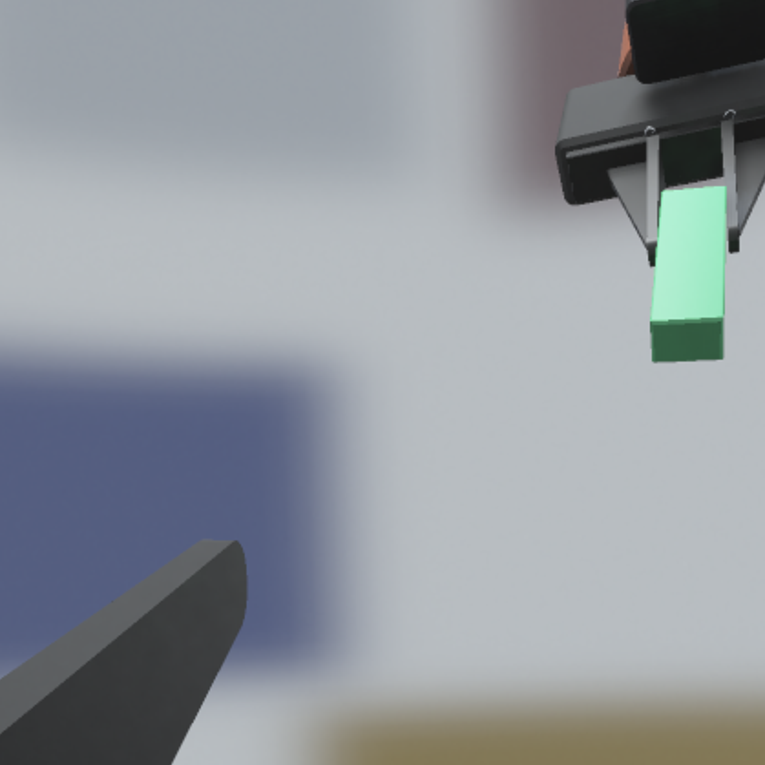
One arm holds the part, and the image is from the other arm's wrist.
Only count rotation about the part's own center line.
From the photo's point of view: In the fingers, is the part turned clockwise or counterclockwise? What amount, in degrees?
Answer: Clockwise, 5°
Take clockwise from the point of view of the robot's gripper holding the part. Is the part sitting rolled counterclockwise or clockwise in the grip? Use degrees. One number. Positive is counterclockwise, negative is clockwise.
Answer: 5
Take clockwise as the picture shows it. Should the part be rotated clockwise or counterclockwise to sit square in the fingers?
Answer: Counterclockwise
